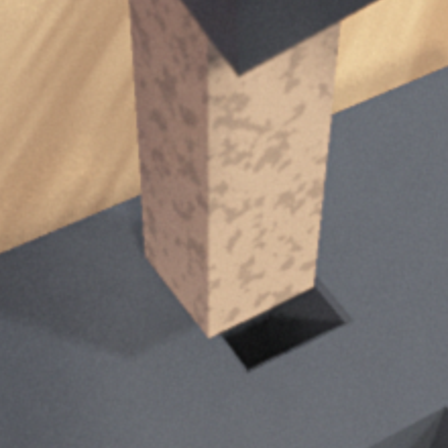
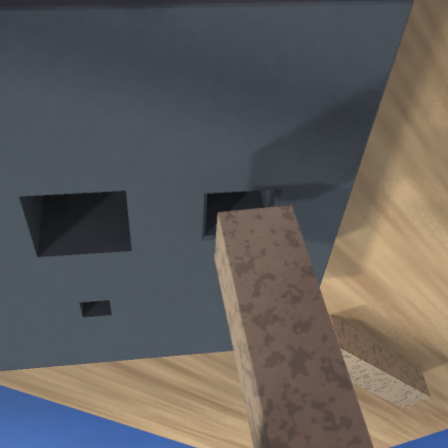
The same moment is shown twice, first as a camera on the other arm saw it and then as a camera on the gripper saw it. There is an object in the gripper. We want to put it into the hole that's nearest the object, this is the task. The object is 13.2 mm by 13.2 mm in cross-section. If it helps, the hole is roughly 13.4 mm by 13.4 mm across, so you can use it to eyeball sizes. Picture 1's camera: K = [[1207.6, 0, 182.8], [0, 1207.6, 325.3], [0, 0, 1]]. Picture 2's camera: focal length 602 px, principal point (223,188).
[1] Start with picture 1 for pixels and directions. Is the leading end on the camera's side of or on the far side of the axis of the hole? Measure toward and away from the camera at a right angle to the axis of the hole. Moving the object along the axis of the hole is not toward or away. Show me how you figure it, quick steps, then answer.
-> Picture 1: leading end at (228,273), hole at (265,301)
Picture 2: leading end at (251,231), hole at (240,215)
Let g be the gap along the axis, d the offset away from picture 1's camera, and s the offset to the right in picture 1
s ≈ -4.5 mm
In picture 1 it looks 2.4 mm out along the axis: 0.61 g + 0.79 d + 0.02 s = 2.4
In picture 2 it looks 1.5 mm across the axis (right is positive): 0.65 d - 0.76 s = 1.5
Solving: g = 7.9 mm, d = -3.0 mm
Answer: camera's side

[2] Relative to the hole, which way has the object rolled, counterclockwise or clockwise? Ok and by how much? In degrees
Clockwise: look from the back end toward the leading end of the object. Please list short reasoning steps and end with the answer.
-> Across its leading end, its midline runs from (179,297) to (275,250)
Matched to the hole, that would run from (179,297) to (275,250)
So it's rolled about 0°
Answer: 0°

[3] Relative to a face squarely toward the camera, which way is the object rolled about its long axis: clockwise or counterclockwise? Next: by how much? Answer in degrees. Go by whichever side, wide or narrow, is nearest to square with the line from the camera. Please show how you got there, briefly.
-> Across its leading end, its midline runs from (179,297) to (275,250)
Square to the camera, that would run from (171,272) to (285,274)
So it's rolled about 33° counterclockwise
Answer: 33° counterclockwise

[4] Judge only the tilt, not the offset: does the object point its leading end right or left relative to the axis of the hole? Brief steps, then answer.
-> Leading end at (228,273)
20 mm back along its center line: (230,138)
If it were straight, that would be at (242,142)
The difference has a component of 12.4 px left
At about 10.48 px/mm, that's 12.4 / 10.48 = 1.2 mm
Its back end leans asin(1.2 / 20) = 3° that way, so its leading end points right
Answer: right
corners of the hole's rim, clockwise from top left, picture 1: (185,283), (280,240), (346,319), (247,367)
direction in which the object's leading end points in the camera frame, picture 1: [0.02, 0.61, 0.79]
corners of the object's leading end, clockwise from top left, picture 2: (219,212), (288,205), (280,248), (216,255)
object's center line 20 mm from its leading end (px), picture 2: (277,327)
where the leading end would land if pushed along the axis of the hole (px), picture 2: (245,198)
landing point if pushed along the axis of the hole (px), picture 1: (223,316)

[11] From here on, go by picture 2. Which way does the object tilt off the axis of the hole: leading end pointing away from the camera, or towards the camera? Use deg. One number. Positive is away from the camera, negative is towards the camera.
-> 1
